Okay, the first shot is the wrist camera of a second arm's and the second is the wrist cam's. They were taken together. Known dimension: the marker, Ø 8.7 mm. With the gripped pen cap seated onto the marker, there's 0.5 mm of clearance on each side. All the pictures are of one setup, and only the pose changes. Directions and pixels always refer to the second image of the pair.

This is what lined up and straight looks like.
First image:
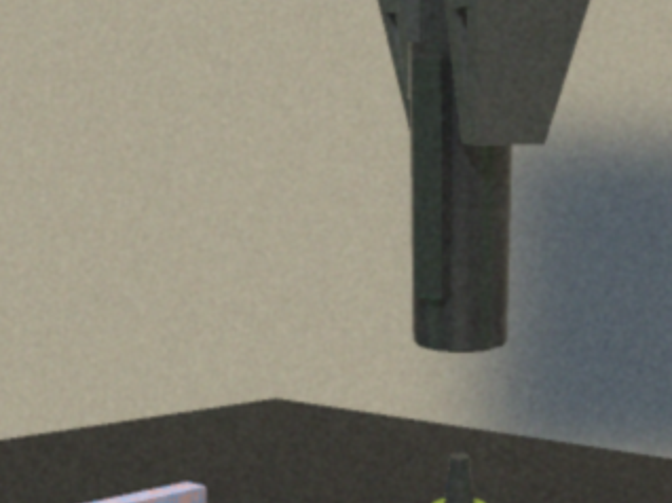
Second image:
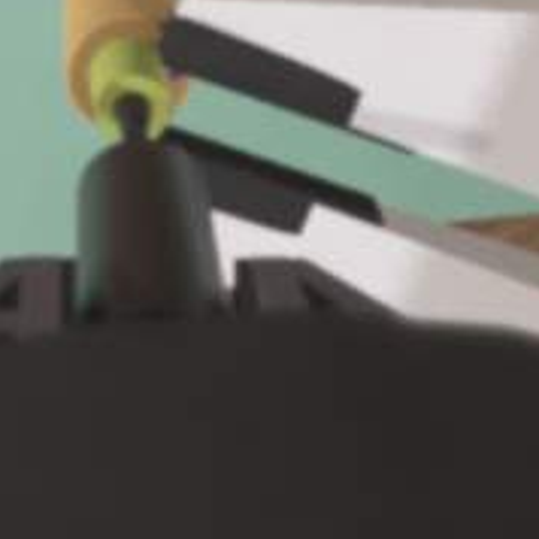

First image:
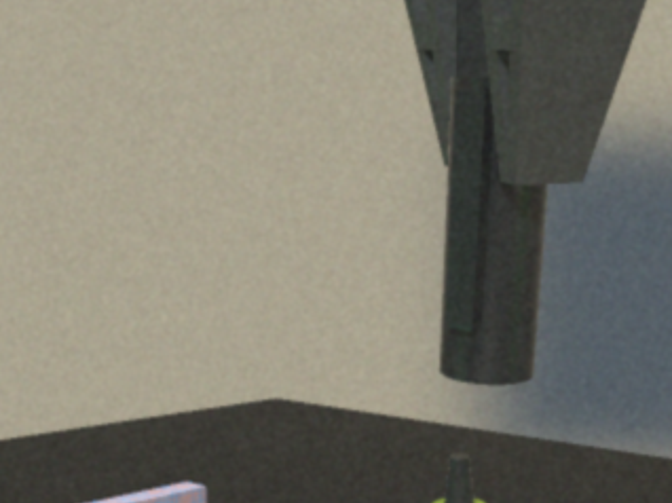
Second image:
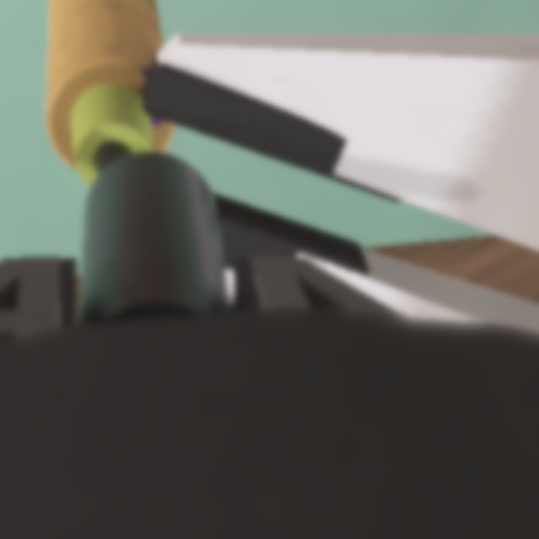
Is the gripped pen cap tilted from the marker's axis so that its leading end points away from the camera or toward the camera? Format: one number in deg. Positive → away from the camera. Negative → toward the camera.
3

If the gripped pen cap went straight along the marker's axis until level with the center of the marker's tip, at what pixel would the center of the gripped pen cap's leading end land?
[144, 164]

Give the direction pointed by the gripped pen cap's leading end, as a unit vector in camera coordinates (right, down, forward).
[0.03, -0.20, 0.98]

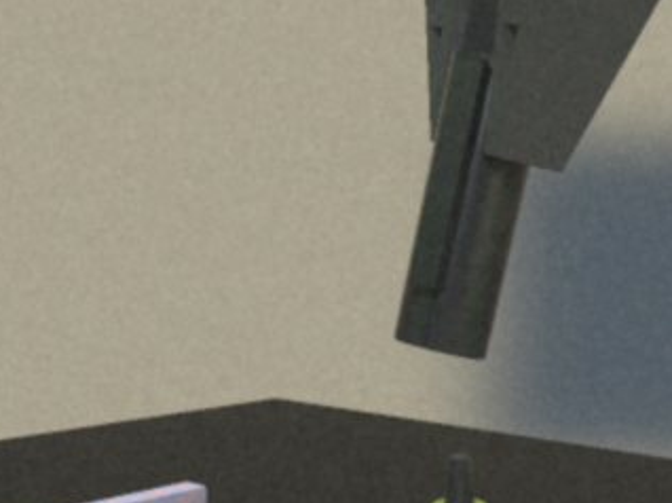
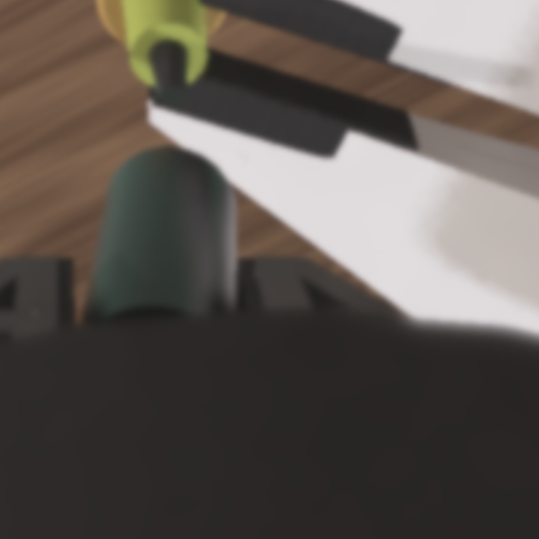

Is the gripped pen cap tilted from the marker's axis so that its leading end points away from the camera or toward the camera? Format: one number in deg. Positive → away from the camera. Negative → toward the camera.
16

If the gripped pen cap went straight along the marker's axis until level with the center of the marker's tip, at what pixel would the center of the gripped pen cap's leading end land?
[162, 118]

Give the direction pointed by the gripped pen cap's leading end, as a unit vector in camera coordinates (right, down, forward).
[0.09, -0.22, 0.97]

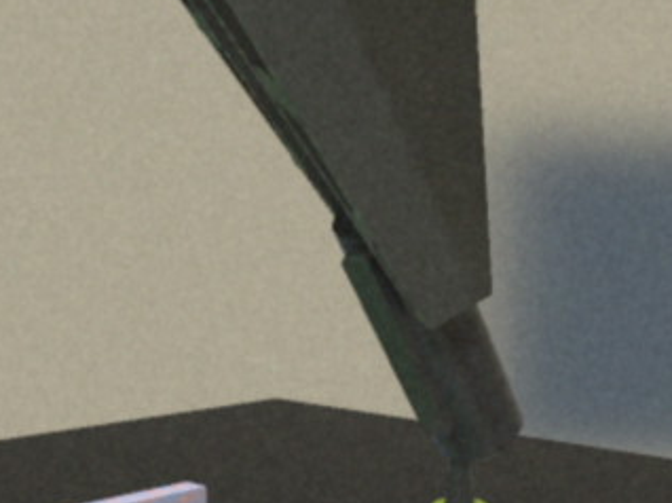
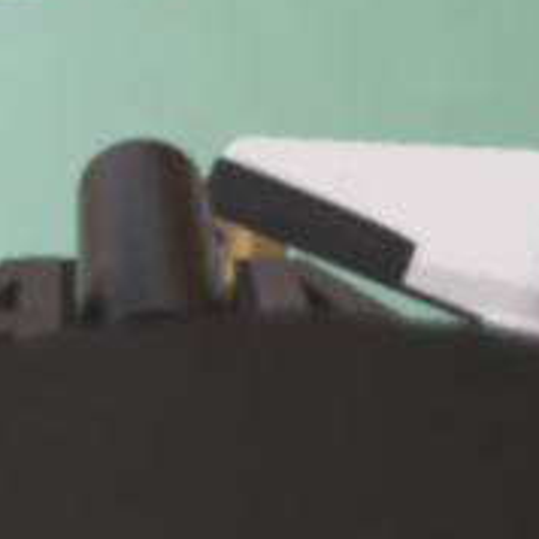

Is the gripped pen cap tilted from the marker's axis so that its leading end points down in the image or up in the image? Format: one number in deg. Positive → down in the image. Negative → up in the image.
-26

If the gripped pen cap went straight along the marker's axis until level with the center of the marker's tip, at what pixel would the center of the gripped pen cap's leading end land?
[145, 199]

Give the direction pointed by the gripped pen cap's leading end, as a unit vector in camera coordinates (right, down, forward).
[0.00, -0.26, 0.97]

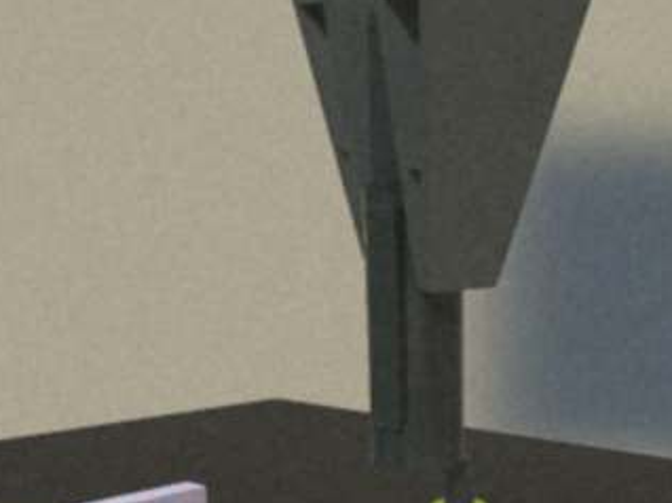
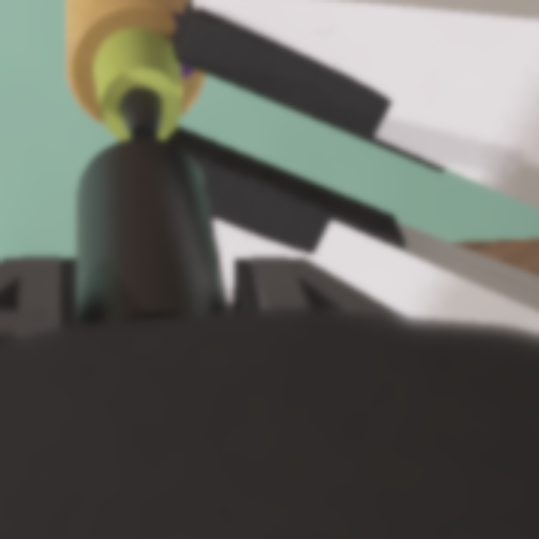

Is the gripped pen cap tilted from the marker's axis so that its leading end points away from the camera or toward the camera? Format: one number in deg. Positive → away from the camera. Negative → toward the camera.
0

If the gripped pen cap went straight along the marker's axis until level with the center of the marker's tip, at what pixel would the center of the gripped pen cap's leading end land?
[141, 197]

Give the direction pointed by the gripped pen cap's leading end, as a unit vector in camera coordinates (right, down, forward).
[0.00, -0.26, 0.97]
